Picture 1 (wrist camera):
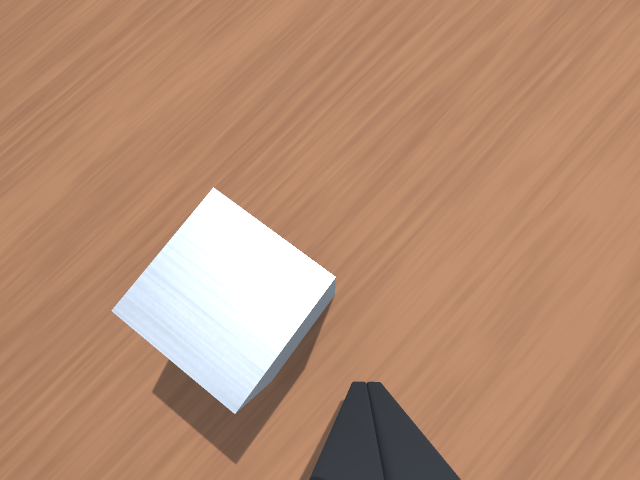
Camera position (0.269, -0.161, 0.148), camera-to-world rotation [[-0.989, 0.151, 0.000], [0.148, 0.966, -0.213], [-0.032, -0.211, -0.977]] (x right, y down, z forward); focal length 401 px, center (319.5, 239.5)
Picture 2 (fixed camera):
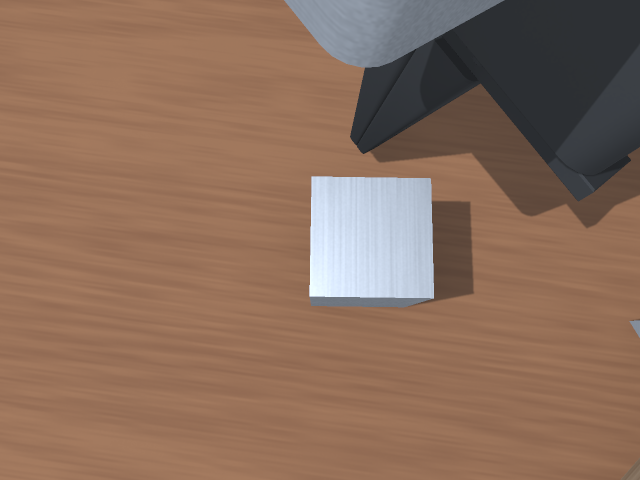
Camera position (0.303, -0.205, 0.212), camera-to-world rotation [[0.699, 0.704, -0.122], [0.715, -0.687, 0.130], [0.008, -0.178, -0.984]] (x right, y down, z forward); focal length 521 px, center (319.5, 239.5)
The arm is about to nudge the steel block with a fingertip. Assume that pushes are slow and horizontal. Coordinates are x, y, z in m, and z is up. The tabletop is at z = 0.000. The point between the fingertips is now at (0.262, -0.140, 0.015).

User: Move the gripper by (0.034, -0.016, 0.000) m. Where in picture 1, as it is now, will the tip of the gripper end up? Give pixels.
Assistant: (254, 352)

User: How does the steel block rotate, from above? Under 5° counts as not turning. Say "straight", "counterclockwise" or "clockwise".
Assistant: clockwise
